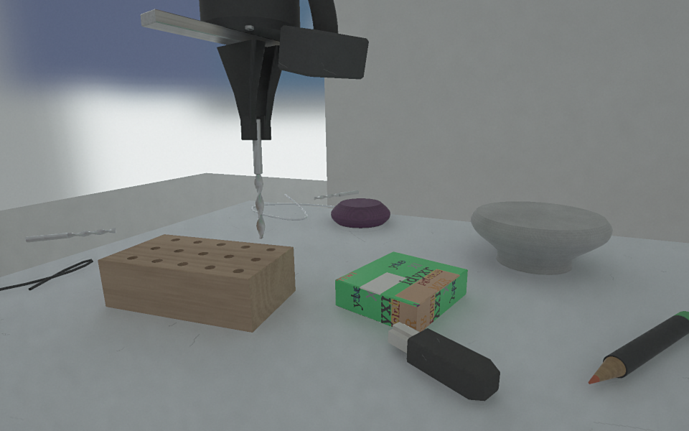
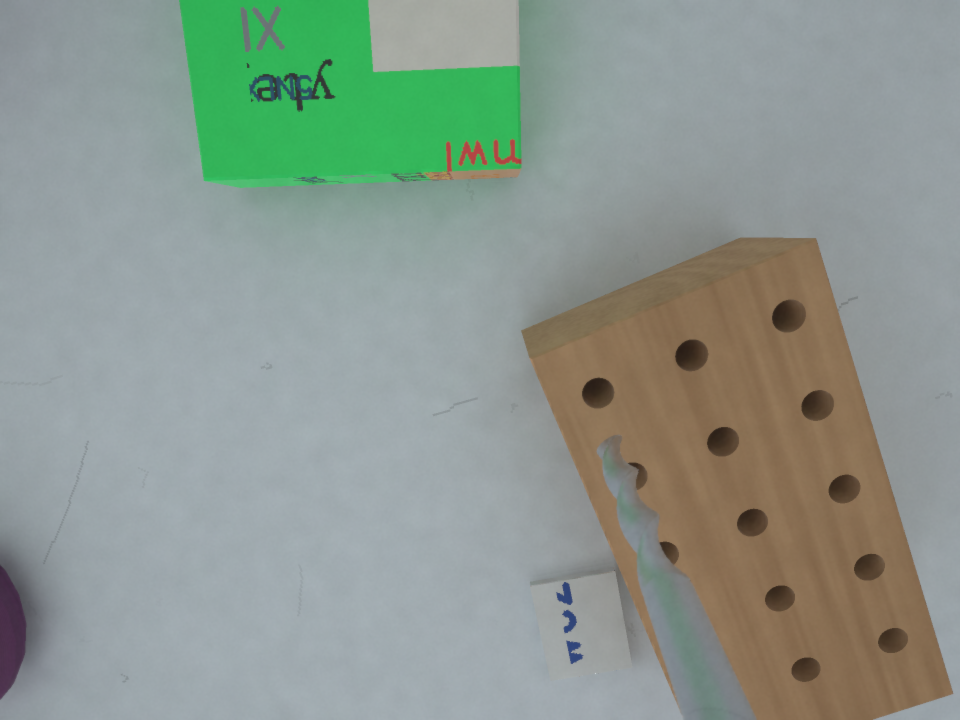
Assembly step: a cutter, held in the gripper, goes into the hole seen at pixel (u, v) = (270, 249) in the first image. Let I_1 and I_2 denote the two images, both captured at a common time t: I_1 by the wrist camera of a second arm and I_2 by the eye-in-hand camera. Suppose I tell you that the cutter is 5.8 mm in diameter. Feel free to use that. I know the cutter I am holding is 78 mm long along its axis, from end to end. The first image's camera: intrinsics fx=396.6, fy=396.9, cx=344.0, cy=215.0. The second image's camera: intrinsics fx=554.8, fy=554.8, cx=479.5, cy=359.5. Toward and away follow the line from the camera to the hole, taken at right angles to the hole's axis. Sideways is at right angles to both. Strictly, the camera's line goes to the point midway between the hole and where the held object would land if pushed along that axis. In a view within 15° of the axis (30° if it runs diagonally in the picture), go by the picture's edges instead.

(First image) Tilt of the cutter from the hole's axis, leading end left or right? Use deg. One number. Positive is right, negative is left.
-1
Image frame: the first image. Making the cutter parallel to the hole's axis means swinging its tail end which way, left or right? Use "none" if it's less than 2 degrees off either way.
none
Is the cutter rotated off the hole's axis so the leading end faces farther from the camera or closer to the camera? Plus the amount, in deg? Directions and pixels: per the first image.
Closer, 3 degrees
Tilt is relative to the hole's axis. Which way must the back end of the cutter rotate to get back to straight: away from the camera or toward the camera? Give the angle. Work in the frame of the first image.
Toward the camera, 3°
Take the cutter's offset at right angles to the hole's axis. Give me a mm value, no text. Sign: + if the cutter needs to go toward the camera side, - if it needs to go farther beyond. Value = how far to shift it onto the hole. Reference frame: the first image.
5.9
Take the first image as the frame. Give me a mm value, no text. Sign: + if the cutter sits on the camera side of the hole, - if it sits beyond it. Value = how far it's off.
-5.9
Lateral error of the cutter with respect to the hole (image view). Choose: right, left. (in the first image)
Left
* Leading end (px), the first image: (261, 237)
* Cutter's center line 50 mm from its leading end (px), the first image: (257, 163)
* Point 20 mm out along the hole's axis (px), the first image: (269, 220)
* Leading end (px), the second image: (609, 444)
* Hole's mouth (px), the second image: (598, 393)
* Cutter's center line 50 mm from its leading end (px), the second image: (685, 635)
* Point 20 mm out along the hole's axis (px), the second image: (620, 427)
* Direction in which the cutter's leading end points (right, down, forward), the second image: [0.07, -0.25, 0.97]
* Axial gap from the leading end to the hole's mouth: 6.9 mm
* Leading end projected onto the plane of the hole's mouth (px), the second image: (602, 432)
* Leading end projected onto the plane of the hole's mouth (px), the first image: (261, 247)
